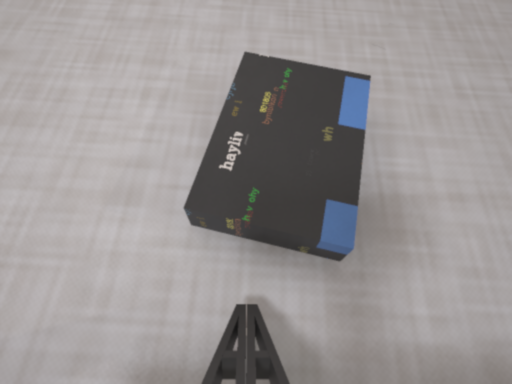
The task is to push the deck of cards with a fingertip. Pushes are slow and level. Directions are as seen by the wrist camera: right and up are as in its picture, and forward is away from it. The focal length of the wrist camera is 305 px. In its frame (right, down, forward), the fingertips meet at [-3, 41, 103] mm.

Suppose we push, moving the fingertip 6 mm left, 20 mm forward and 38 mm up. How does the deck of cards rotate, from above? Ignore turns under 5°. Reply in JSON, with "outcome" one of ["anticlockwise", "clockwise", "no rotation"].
{"outcome": "clockwise"}
